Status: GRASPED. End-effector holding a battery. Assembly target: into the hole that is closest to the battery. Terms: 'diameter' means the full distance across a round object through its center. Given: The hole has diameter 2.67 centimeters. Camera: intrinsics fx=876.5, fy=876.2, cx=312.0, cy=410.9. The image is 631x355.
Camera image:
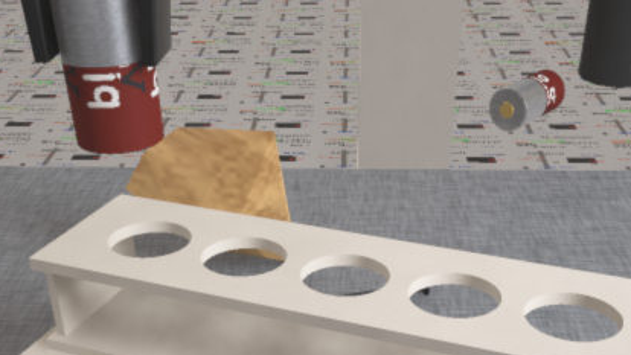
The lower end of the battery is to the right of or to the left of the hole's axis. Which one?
Left

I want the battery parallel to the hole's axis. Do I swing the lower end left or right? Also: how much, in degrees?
Left, 1°

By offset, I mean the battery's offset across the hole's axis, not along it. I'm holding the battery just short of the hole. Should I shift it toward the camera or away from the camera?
I should shift it toward the camera.

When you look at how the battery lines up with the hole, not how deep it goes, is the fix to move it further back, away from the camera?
No

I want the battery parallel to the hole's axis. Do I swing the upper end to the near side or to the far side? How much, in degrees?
Near side, 1°

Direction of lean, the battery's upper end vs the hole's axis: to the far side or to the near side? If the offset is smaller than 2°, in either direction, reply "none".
none
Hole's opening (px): (149, 238)
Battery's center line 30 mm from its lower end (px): (104, 34)
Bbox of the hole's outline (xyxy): [107, 221, 191, 257]
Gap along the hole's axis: 31 mm
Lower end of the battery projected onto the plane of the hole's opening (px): (134, 235)
